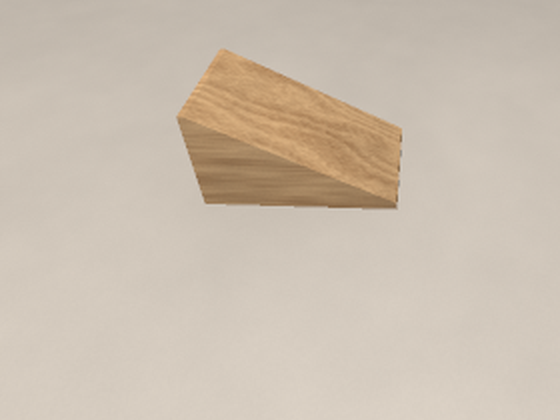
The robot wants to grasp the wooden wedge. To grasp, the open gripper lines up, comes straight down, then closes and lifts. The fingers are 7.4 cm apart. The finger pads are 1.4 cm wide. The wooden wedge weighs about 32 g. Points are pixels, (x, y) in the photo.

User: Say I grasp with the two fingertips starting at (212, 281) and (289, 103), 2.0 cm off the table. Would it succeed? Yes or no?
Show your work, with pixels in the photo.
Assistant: Way in: a finger hits the wooden wedge at (264, 76).
Answer: No
